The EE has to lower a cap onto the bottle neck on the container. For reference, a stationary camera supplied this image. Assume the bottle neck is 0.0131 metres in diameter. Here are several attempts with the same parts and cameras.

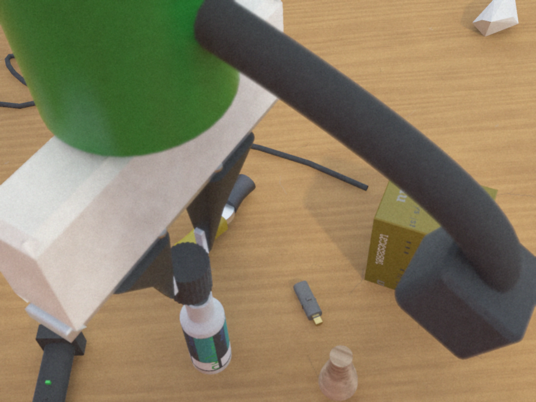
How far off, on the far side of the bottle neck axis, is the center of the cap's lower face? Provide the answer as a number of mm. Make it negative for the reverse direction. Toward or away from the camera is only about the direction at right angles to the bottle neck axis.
-0.2
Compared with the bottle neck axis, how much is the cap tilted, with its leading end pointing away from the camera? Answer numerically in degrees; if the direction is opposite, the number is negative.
2
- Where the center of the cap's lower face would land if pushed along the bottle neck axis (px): [193, 297]
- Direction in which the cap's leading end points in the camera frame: [-0.01, 0.59, 0.81]

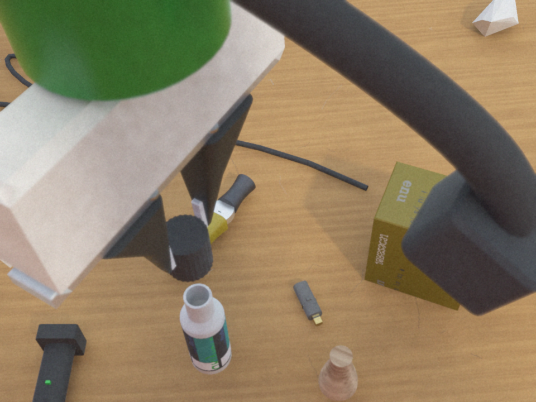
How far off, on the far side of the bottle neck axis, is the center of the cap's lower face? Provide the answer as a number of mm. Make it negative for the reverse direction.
-0.2
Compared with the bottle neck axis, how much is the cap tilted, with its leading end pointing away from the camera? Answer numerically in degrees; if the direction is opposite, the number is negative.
0
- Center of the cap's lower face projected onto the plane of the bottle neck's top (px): [197, 296]
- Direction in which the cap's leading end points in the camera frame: [0.03, 0.61, 0.80]

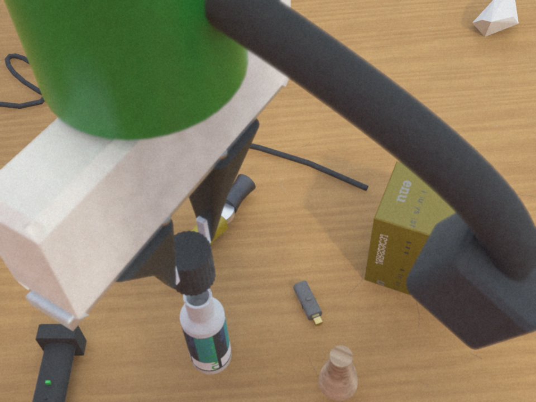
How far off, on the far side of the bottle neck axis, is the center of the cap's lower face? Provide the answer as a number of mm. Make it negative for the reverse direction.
0.0
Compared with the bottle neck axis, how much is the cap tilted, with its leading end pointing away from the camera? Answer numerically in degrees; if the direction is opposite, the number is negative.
0
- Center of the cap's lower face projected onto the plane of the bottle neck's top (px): [197, 295]
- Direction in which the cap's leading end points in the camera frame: [0.03, 0.61, 0.80]

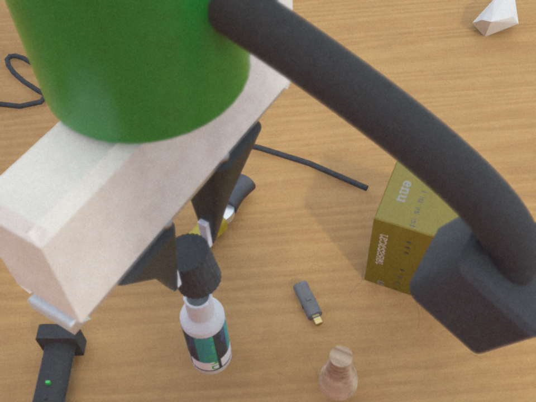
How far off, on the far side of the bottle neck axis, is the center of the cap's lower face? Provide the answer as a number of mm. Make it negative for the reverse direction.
-2.5
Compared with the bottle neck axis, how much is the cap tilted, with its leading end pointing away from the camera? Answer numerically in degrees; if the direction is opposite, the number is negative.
-6
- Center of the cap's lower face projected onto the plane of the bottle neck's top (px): [203, 299]
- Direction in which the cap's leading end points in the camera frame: [0.21, 0.64, 0.74]

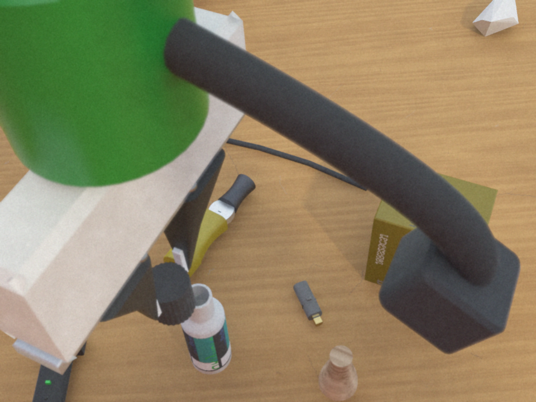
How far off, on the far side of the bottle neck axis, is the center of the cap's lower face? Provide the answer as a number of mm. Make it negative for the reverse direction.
-4.0
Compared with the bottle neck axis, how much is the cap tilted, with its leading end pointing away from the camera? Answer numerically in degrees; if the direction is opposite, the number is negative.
0
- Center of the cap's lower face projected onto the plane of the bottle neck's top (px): [174, 310]
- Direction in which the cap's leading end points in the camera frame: [0.04, 0.61, 0.79]

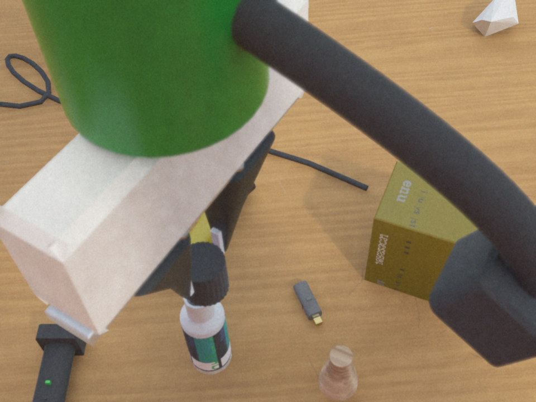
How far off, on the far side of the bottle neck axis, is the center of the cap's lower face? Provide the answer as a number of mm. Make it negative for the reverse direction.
-5.0
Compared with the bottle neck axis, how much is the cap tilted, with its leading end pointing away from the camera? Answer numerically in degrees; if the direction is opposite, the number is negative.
0
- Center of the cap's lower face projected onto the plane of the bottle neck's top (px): [209, 302]
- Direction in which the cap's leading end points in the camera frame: [0.03, 0.61, 0.80]

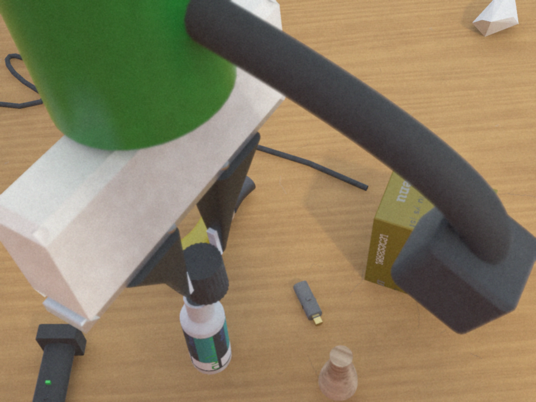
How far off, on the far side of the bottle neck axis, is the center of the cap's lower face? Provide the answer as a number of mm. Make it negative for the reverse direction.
1.9
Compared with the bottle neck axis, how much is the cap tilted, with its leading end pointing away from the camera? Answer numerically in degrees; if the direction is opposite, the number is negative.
-4
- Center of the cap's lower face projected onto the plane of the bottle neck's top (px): [208, 289]
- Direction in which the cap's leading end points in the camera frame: [0.11, 0.64, 0.76]

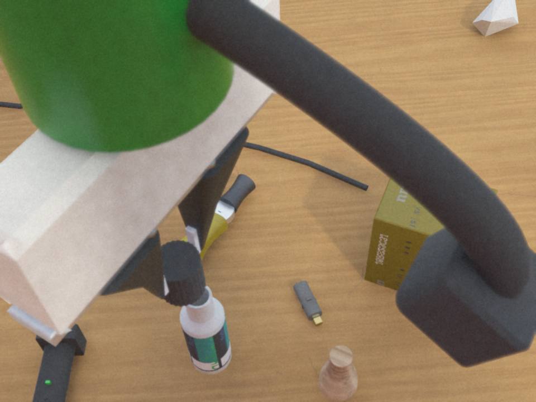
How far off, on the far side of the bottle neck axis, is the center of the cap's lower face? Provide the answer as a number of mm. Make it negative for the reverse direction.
-4.7
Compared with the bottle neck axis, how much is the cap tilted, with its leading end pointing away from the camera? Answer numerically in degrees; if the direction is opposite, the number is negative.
0
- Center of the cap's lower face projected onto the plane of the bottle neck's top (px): [188, 307]
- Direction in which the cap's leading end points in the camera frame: [0.04, 0.61, 0.79]
